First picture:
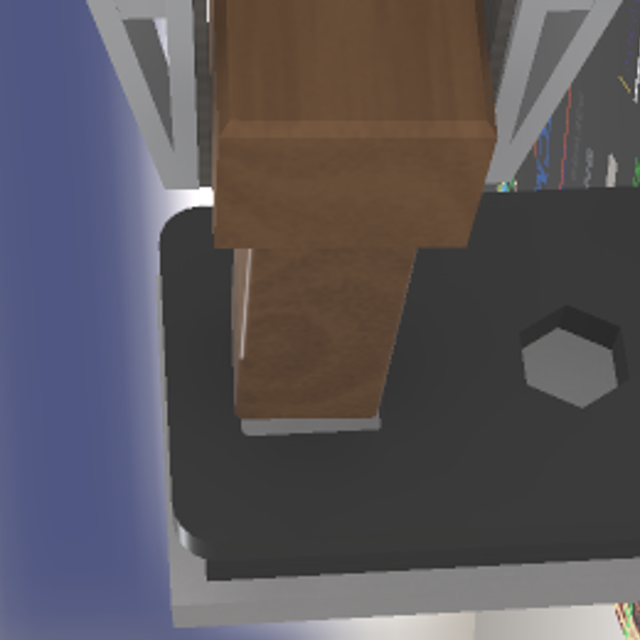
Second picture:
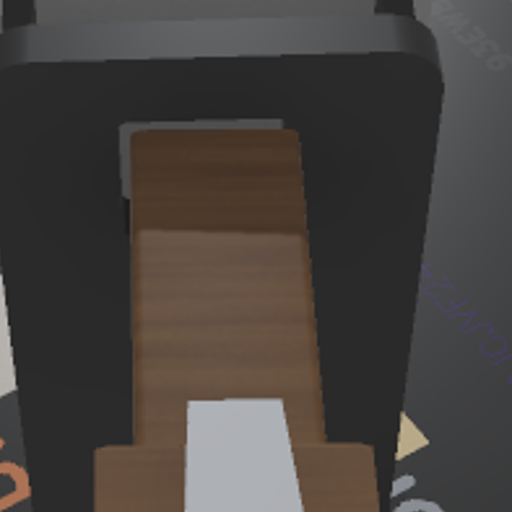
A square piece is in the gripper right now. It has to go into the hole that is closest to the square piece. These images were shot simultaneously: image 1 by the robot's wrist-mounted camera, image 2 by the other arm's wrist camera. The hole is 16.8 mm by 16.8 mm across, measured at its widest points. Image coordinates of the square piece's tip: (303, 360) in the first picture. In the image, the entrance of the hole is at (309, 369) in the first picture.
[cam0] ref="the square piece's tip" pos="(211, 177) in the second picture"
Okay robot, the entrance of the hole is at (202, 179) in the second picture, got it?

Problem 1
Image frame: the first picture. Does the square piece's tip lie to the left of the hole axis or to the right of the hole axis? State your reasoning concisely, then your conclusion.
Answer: Tip at (303, 360), hole at (309, 369)
Gap along the axis ≈ 0.4 mm
Pushed straight in, it lands at (302, 362)
Its miss has a component of 6.6 px to the left
Scale that way ≈ 8.48 px/mm
Offset = 6.6 / 8.48 = 0.8 mm
Final answer: left
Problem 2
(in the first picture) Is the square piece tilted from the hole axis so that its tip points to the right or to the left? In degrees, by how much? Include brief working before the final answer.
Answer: Tip at (303, 360)
50 mm back along its center line: (343, 78)
If it were straight, that would be at (324, 77)
The difference has a component of 19.1 px to the right
At about 11.21 px/mm, that's 19.1 / 11.21 = 1.7 mm
Its tail end leans asin(1.7 / 50) = 2° that way, so its tip points to the left
Final answer: 2 degrees left
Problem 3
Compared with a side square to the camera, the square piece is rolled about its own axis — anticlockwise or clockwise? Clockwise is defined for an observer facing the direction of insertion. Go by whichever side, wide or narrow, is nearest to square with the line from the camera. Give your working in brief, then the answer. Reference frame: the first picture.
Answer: Across its tip, its midline runs from (241, 361) to (364, 360)
Square to the camera, that would run from (242, 352) to (363, 369)
So it's rolled about 10° anticlockwise
Final answer: anticlockwise
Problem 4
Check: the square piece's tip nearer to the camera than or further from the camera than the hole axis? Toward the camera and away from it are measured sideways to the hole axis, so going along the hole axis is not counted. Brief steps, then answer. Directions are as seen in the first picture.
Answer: The first picture: tip at (303, 360), hole at (309, 369)
The second picture: tip at (211, 177), hole at (202, 179)
Let g be the gap along the axis, d the offset away from the first picture's camera, and s the offset to the right in the first picture
s ≈ -0.8 mm
In the first picture it looks 0.9 mm out along the axis: 0.5 g + 0.87 d = 0.9
In the second picture it looks -0.1 mm out along the axis: 0.72 g + 0.12 d + 0.68 s = -0.1
Solving: g = 0.5 mm, d = 0.8 mm
Final answer: further
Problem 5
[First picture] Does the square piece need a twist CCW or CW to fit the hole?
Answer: It needs a 2° twist CCW.
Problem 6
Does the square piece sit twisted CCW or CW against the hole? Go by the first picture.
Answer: It sits twisted 2° CW.
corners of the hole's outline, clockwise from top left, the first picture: (233, 310), (373, 304), (386, 428), (242, 436)
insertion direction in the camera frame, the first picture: [-0.01, 0.37, 0.93]
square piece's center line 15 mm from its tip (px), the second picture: (217, 292)
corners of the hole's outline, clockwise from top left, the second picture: (117, 123), (287, 118), (282, 231), (123, 236)
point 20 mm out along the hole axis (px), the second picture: (210, 330)
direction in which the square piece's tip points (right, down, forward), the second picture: [-0.03, -0.79, 0.61]
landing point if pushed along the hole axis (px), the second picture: (211, 174)
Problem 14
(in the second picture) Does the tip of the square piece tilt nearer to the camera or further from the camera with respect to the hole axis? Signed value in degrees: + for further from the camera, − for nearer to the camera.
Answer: -2
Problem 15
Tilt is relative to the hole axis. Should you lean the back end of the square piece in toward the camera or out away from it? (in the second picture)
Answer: toward
